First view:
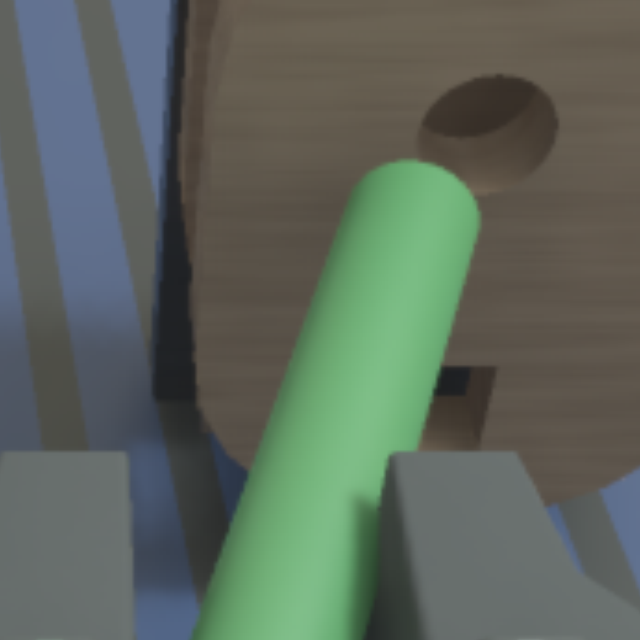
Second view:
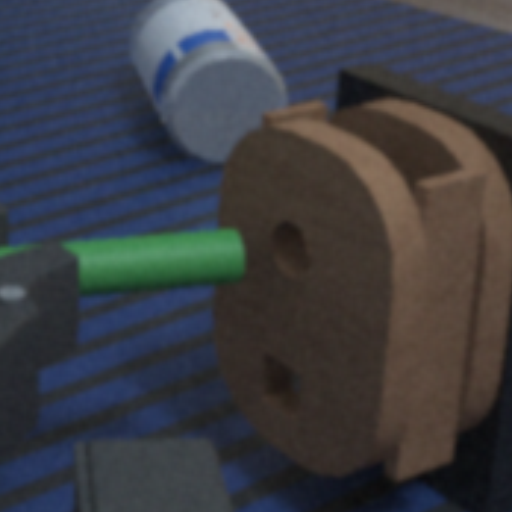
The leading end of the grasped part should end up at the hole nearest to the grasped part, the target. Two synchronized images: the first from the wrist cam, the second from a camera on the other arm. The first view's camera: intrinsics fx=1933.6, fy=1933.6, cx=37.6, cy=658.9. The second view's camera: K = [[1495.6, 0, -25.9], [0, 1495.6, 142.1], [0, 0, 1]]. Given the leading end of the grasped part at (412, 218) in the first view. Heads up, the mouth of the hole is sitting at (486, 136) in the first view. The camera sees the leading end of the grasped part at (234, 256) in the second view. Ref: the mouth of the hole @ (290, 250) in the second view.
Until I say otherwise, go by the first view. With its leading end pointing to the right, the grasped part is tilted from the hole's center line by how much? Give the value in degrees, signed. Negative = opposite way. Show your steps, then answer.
Leading end at (412, 218)
30 mm back along its center line: (330, 473)
If it were straight, that would be at (468, 492)
The difference has a component of 128.9 px to the left
At about 15.14 px/mm, that's 128.9 / 15.14 = 8.5 mm
Its tail end leans asin(8.5 / 30) = 16° that way, so its leading end points to the right
=> 16
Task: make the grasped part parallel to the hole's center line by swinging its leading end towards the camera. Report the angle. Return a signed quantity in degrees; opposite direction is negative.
7
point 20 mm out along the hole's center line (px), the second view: (204, 273)
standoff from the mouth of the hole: 7.9 mm
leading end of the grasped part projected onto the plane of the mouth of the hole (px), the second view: (267, 247)
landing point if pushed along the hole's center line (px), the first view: (399, 158)
